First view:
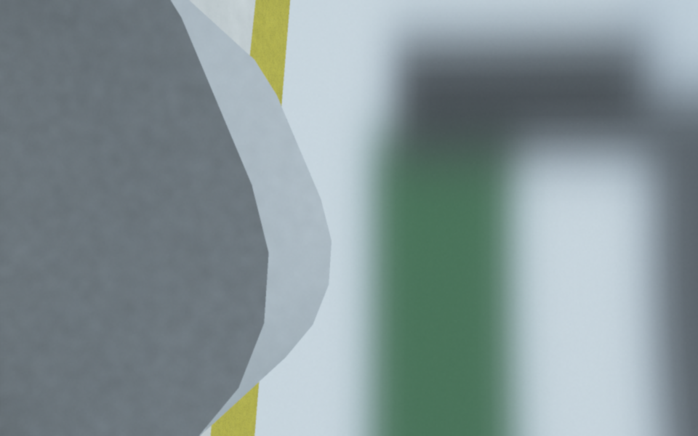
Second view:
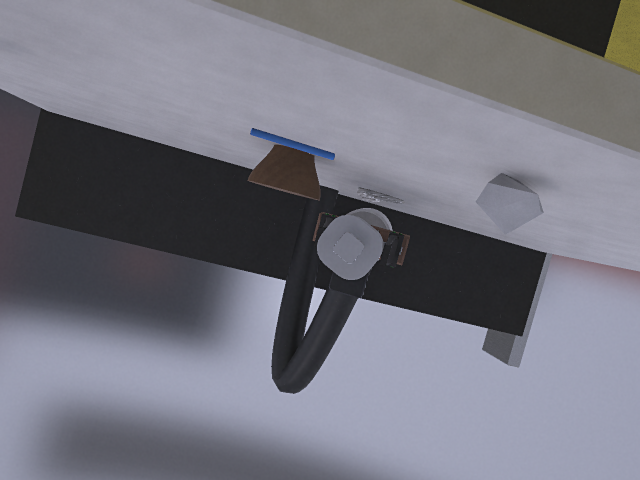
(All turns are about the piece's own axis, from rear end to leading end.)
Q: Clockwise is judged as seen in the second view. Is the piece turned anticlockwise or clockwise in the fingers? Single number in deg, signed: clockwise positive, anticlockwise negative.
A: 24
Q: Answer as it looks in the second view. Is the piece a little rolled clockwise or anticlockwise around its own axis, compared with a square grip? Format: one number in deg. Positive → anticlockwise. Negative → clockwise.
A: -24
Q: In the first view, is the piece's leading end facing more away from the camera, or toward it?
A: Away
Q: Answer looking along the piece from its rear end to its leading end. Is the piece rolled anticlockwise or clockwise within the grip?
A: Anticlockwise
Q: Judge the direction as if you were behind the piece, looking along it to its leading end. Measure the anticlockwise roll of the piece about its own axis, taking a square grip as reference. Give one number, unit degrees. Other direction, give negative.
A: 24
